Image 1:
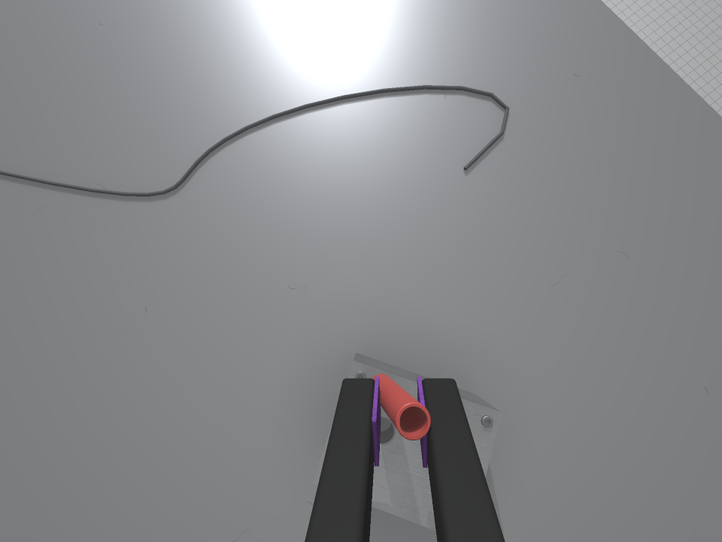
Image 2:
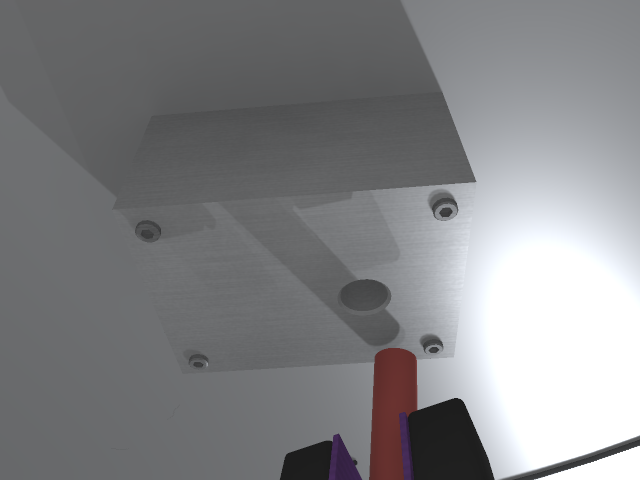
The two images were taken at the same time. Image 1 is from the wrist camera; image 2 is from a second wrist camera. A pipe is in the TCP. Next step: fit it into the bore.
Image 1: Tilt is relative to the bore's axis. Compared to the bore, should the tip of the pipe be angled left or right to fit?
Right.
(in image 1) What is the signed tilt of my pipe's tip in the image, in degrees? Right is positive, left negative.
-8°
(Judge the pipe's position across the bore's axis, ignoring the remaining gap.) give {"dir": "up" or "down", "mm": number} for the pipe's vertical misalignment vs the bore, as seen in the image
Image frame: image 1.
{"dir": "up", "mm": 19.7}
